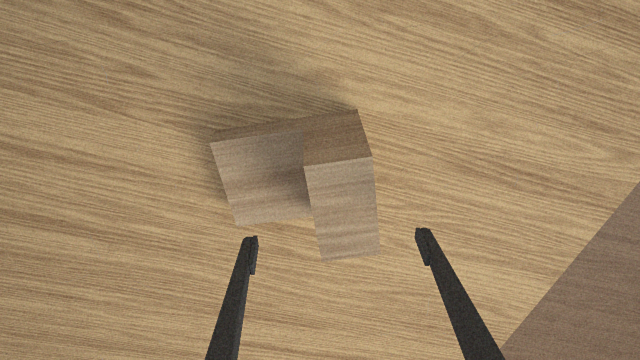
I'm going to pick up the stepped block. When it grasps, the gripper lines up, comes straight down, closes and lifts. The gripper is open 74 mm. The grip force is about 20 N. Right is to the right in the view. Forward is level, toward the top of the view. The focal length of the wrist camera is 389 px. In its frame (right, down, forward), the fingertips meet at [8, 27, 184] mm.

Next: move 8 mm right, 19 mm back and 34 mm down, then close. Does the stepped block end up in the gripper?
Yes.
